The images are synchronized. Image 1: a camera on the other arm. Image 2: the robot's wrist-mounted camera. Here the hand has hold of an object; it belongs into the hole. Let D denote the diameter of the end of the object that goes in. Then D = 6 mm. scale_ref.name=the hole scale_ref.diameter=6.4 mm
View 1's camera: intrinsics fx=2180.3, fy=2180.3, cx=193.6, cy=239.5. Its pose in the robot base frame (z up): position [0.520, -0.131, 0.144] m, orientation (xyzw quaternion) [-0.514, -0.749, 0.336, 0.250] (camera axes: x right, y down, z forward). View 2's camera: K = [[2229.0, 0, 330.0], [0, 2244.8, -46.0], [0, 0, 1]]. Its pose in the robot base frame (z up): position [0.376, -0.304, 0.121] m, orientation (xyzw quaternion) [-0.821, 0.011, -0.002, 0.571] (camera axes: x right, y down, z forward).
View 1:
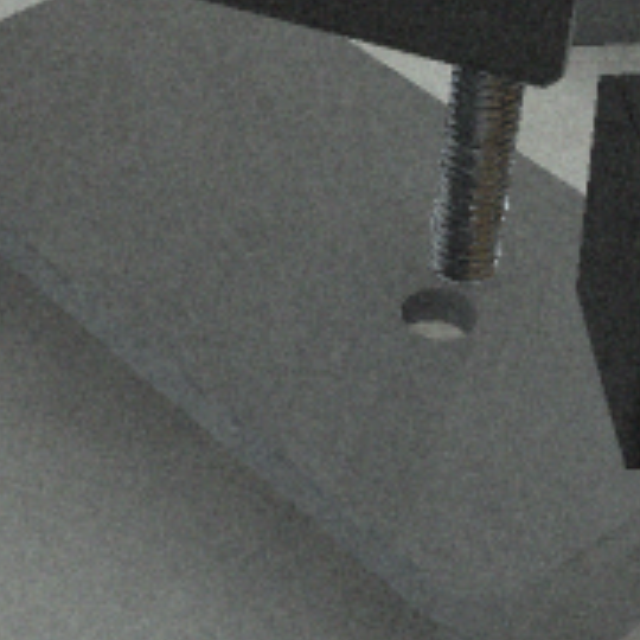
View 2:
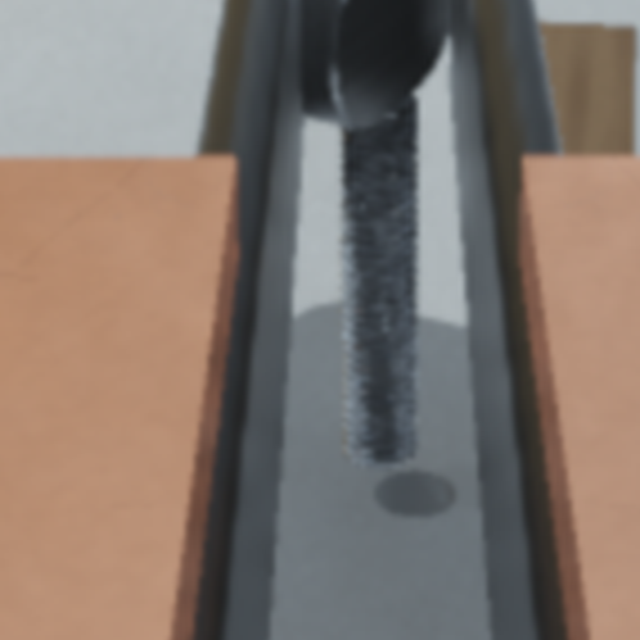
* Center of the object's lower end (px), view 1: (461, 265)
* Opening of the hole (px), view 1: (439, 313)
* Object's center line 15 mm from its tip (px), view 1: (482, 123)
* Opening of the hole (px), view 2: (415, 494)
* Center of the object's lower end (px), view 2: (380, 450)
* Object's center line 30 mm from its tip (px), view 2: (379, 95)
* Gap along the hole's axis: 3 mm
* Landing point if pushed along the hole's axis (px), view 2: (380, 488)
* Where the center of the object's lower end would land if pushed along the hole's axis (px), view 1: (457, 296)
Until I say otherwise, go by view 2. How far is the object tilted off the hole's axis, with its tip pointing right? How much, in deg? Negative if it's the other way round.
0.0
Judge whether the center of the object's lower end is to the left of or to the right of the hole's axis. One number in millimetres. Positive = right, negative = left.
-3
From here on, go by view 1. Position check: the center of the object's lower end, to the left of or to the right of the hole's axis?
Right
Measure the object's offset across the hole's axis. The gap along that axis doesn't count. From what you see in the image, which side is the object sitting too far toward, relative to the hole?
The right
